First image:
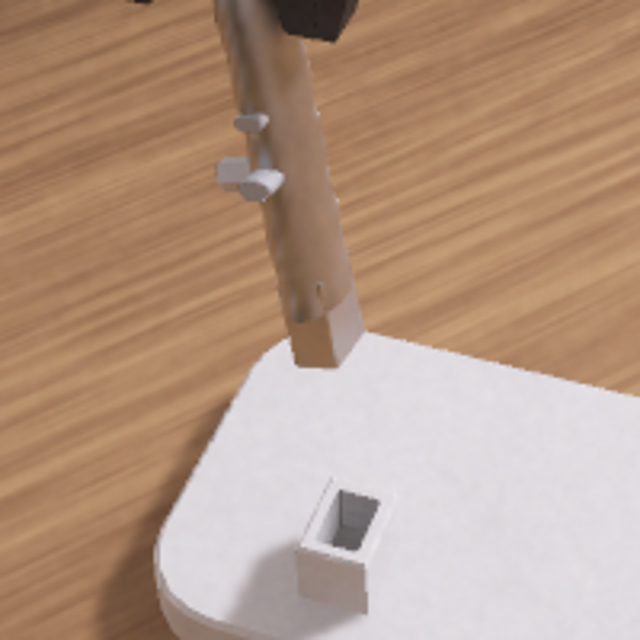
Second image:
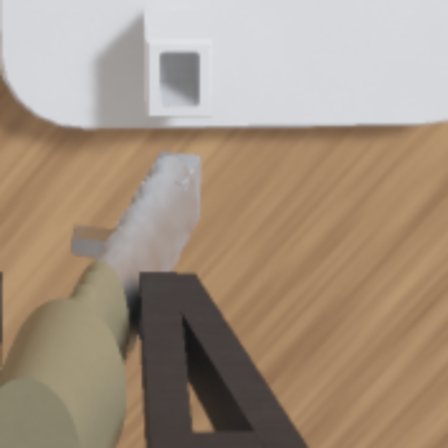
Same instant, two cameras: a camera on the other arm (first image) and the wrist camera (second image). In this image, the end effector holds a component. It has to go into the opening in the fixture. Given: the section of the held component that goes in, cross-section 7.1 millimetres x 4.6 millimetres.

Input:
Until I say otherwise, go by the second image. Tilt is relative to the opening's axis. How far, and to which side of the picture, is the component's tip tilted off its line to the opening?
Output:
13° to the right
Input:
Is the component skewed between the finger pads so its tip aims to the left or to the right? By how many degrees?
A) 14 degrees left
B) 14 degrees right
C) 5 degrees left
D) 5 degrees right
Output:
B
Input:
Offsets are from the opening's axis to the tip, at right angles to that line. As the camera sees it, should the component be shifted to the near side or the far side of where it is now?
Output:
the far side
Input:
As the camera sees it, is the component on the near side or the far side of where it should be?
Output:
the near side
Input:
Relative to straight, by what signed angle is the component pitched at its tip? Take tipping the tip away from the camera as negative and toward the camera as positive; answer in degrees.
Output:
-13°
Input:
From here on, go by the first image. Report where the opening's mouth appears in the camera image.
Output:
[347, 520]
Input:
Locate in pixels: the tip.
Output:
[330, 349]
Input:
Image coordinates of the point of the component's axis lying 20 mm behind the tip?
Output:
[288, 157]
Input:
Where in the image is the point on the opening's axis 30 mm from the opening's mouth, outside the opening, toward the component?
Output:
[339, 315]
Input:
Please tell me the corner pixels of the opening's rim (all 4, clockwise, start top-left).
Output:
[338, 488], [381, 500], [357, 553], [313, 540]
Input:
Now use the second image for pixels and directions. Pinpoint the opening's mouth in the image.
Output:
[179, 79]
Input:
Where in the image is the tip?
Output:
[179, 184]
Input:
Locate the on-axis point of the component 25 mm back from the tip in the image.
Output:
[130, 275]
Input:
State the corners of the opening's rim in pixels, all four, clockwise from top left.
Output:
[158, 52], [200, 51], [199, 107], [158, 107]
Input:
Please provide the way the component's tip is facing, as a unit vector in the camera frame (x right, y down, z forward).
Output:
[0.24, -0.11, 0.96]
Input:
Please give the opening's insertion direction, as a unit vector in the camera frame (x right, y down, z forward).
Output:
[0.00, -0.31, 0.95]
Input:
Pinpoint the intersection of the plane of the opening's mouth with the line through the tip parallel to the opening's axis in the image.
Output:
[168, 75]
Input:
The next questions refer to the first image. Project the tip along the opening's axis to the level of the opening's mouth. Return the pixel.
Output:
[338, 513]
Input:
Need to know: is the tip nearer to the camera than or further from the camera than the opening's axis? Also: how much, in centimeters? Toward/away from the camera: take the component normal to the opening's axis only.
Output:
0.10 cm further
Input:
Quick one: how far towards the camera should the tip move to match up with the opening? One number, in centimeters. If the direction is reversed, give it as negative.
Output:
0.10
